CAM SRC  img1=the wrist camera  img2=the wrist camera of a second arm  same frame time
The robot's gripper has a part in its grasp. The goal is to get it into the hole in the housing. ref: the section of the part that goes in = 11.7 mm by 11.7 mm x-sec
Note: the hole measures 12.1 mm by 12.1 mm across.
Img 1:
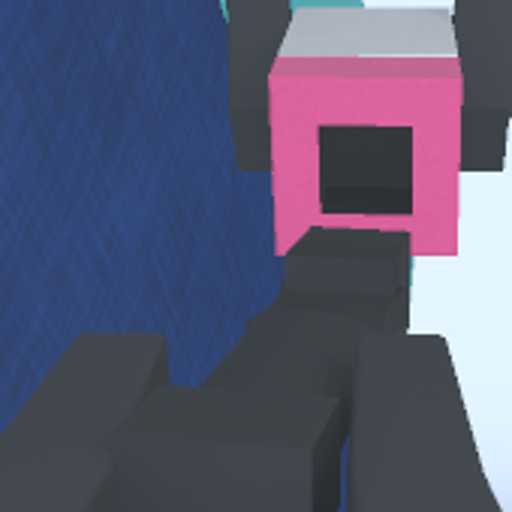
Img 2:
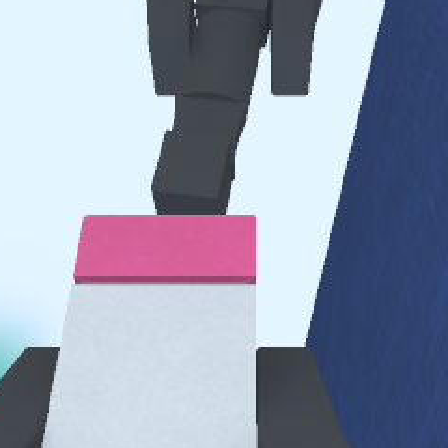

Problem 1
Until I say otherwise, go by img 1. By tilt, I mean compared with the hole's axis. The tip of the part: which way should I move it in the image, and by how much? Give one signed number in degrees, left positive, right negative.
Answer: 9°

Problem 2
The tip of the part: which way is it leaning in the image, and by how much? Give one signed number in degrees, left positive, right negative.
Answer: -9°

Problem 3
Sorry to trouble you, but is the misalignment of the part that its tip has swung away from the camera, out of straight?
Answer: Yes

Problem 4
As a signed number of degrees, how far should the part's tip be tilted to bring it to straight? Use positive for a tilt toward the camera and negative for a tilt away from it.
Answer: +7°

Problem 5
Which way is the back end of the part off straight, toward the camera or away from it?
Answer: Toward the camera, by 7°.

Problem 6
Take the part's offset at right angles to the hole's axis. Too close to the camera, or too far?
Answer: Too far.

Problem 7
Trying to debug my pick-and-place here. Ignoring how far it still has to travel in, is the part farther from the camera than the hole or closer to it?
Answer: Farther
